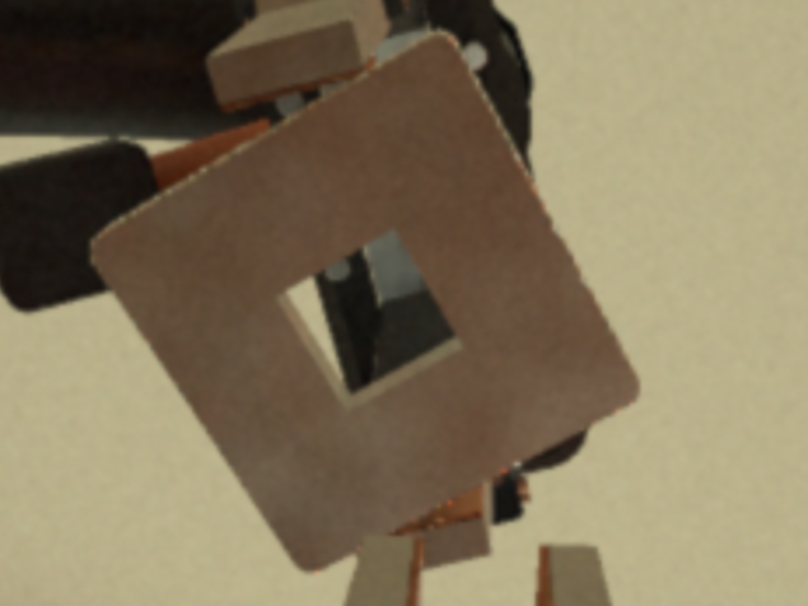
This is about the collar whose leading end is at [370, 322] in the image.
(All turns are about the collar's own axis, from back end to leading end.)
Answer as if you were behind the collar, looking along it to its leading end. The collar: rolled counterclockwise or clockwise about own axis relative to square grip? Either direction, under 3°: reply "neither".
Clockwise
